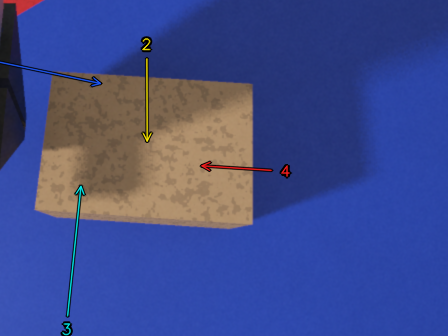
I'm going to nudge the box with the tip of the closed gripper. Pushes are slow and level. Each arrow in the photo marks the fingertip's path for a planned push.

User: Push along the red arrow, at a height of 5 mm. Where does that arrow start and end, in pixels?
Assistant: From (271, 170) to (201, 165)

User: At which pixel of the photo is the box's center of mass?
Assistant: (146, 155)

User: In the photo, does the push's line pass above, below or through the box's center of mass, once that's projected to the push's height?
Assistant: Through it

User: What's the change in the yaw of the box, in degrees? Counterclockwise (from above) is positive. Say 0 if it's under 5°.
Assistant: 0
